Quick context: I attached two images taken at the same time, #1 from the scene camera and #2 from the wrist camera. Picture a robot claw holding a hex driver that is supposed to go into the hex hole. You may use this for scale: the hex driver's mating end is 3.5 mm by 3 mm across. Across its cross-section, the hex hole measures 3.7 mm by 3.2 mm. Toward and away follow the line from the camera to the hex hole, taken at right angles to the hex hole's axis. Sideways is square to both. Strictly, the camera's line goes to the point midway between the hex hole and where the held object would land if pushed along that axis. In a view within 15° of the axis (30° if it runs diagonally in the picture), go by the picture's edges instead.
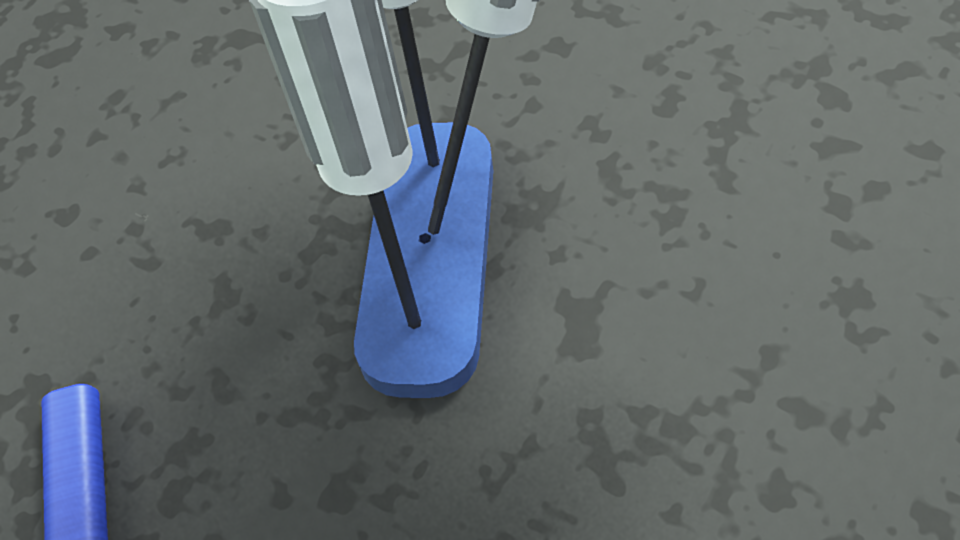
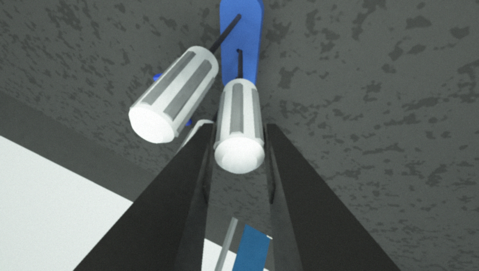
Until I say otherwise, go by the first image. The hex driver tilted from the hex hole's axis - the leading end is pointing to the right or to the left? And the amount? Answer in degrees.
Left, 19°
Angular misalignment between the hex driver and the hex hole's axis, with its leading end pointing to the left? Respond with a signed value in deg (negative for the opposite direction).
19
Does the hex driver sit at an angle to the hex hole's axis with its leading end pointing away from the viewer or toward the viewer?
Toward
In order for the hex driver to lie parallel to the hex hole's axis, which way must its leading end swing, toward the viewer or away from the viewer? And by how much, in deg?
Away, 5°
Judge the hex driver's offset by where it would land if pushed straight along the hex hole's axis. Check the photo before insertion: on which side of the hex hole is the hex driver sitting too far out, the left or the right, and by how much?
The right, 2.7 mm
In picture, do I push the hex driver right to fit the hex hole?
No
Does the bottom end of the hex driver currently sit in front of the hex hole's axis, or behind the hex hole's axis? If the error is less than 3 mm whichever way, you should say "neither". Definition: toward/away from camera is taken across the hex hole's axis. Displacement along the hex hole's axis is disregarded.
neither
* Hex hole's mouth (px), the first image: (424, 238)
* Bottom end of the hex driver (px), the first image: (433, 230)
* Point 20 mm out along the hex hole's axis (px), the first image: (413, 192)
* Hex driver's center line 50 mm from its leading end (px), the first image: (471, 78)
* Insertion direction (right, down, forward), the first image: [0.10, 0.55, 0.83]
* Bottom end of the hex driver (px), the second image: (240, 51)
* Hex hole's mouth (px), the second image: (238, 50)
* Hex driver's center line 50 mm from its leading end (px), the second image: (240, 79)
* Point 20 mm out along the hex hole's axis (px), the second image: (230, 63)
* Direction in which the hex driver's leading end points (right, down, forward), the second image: [0.01, -0.64, 0.77]
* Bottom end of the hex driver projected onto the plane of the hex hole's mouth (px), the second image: (241, 50)
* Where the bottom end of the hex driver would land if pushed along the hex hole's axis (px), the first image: (434, 235)
